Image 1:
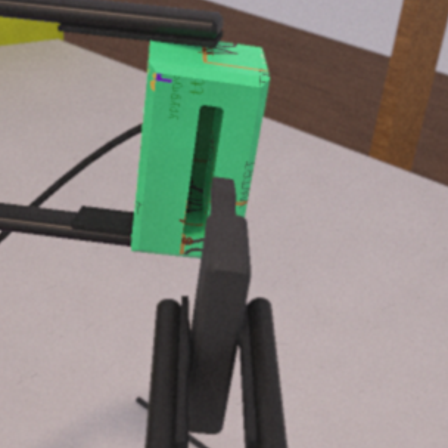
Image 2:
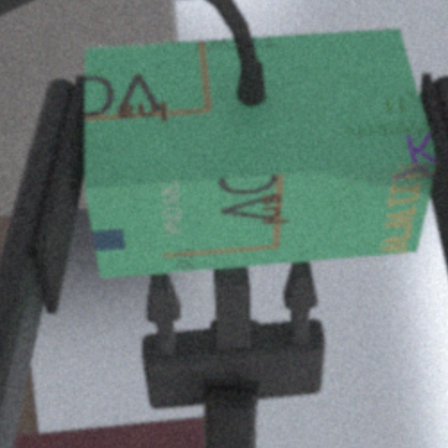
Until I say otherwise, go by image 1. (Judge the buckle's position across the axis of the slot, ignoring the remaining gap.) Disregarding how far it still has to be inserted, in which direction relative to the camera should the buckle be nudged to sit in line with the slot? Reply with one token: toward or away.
toward

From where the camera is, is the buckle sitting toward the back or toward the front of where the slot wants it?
back

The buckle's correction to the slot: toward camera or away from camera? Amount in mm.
Toward camera, 3 mm.

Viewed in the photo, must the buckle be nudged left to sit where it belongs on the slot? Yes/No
Yes

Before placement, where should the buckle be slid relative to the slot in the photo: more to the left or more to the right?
It should be slid more to the left.

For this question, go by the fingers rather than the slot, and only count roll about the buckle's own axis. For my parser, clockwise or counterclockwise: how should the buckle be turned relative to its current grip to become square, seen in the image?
counterclockwise

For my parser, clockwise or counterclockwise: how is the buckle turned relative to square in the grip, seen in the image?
clockwise

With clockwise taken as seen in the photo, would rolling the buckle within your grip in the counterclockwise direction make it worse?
No

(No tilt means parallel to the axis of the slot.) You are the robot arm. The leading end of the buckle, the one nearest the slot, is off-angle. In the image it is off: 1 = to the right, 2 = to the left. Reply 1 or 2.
1

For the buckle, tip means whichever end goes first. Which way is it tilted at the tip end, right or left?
right
